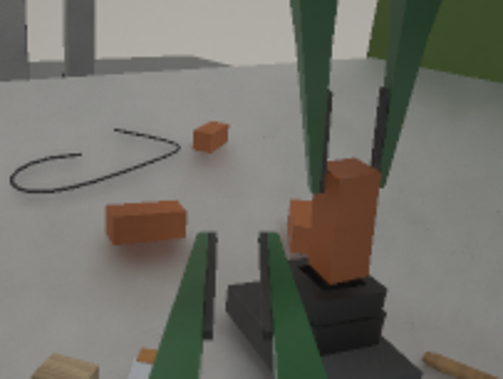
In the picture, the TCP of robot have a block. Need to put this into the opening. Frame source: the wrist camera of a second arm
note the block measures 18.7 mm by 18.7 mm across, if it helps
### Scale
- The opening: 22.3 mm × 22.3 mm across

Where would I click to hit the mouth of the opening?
[331, 275]

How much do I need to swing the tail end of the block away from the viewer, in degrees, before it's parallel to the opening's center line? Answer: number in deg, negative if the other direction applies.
4

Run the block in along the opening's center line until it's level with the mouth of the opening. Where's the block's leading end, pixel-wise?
[336, 276]

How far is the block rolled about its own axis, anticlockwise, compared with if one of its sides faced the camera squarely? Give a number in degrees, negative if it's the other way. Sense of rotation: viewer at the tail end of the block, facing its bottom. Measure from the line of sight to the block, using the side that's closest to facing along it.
34

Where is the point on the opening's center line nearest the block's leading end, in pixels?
[333, 269]

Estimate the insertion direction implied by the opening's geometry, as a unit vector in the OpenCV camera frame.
[-0.11, 0.90, 0.43]

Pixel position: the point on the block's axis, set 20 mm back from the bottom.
[341, 228]

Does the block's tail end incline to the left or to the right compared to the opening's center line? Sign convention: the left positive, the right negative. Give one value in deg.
5

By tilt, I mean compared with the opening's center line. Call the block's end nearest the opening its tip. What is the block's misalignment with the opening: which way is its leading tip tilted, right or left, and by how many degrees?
Right, 5 degrees

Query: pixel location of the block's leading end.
[337, 270]

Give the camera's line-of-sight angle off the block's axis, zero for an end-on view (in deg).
60

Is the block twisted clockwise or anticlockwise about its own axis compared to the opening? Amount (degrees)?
2° clockwise

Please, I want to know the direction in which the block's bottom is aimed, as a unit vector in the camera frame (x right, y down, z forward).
[0.00, 0.88, 0.47]

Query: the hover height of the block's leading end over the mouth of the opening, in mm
3.2

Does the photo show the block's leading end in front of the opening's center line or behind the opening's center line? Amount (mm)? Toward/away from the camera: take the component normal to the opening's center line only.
Unclear from this view: somewhere between 9.0 mm in front and 2.0 mm behind. A closer look or another angle would help.
